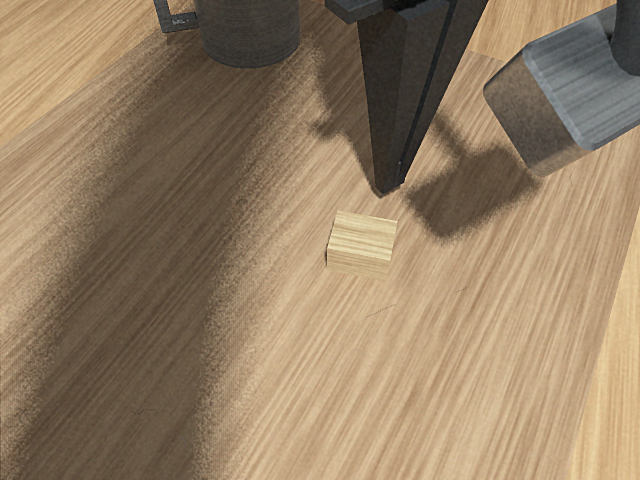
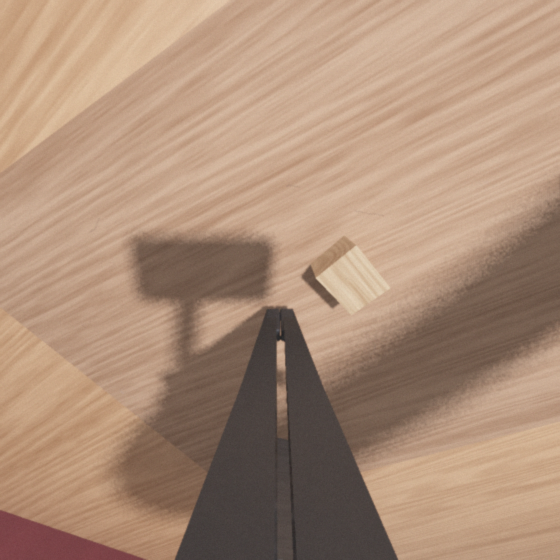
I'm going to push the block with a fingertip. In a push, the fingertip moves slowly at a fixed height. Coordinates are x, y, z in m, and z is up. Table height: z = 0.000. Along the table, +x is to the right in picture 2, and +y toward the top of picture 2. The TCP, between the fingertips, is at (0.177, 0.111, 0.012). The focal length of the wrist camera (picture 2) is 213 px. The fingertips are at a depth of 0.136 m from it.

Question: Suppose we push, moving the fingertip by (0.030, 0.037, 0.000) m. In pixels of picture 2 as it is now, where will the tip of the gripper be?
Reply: (332, 259)

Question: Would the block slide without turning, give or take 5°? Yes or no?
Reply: No

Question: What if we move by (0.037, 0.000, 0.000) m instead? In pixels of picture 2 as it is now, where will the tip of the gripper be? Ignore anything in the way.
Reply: (338, 313)
